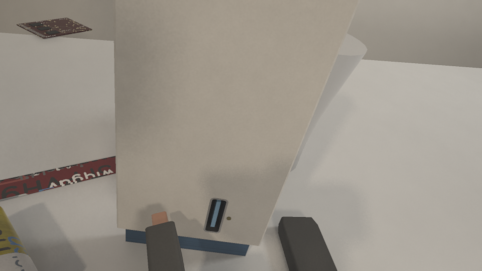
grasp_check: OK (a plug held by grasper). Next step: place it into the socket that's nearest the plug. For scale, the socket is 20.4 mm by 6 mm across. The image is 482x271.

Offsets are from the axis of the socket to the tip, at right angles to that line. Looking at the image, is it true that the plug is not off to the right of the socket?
Yes

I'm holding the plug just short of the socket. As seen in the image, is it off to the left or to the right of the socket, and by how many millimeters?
To the left, 20 mm

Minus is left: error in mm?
-20 mm

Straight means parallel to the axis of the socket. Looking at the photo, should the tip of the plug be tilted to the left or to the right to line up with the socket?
To the right.

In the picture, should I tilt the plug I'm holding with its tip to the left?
No

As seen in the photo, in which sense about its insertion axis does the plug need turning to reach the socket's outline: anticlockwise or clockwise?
clockwise

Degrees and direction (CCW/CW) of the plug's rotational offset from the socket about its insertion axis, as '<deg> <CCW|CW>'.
13 CCW
